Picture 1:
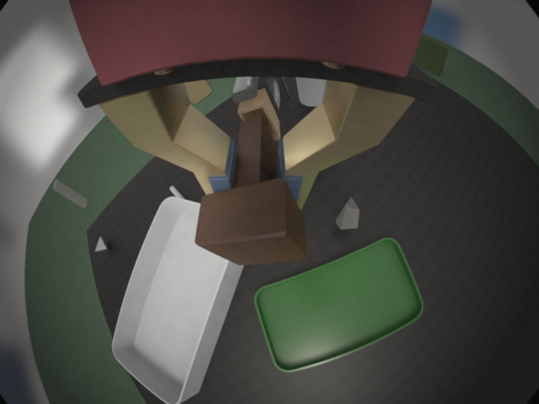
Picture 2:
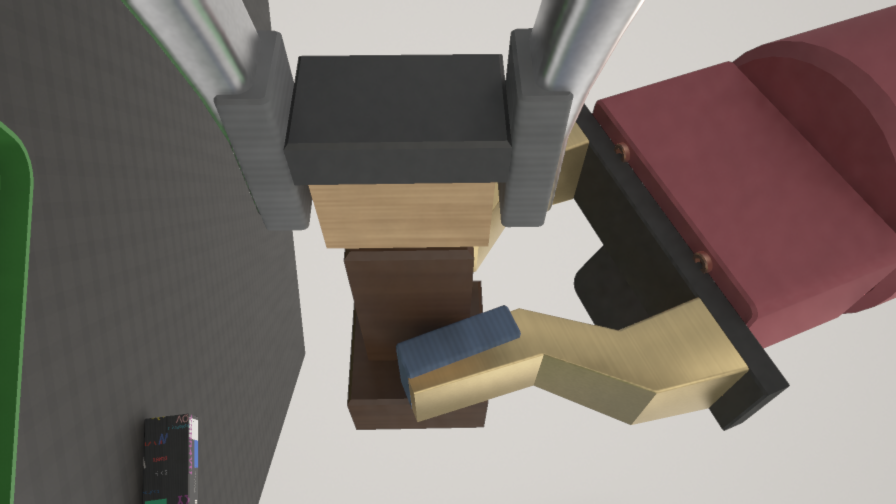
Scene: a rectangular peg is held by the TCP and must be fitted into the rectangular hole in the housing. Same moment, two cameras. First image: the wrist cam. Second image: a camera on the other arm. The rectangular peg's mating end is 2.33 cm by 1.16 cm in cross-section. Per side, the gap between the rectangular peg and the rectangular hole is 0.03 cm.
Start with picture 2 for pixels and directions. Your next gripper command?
It's lined up and straight, so push it straight in.

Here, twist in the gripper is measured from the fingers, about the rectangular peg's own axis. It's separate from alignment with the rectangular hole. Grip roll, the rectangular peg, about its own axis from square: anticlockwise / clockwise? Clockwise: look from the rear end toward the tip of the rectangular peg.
anticlockwise

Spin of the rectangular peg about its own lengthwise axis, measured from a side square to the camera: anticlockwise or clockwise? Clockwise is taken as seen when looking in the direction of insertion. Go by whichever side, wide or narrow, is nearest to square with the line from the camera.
anticlockwise

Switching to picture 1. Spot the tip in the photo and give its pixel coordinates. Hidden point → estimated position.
(259, 132)

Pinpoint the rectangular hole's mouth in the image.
(260, 126)

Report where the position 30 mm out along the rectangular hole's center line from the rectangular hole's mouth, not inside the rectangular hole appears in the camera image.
(258, 166)

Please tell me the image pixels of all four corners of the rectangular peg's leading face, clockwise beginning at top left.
(244, 121), (260, 116), (273, 143), (259, 147)

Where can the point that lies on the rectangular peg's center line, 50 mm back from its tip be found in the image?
(257, 214)

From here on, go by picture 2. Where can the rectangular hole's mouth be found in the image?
(408, 210)

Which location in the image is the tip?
(409, 229)

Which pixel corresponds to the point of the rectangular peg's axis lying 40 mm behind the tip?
(417, 326)

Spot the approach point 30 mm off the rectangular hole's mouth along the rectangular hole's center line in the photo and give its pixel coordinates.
(414, 293)

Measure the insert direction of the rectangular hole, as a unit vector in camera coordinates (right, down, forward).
[0.01, -0.54, -0.84]

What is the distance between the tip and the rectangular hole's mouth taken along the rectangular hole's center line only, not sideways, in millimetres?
5 mm

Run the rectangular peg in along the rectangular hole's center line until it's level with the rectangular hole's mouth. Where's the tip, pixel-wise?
(407, 211)

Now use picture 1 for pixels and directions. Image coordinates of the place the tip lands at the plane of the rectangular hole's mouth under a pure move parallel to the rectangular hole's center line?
(259, 126)

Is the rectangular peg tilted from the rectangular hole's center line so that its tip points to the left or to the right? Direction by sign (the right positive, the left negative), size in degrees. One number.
0
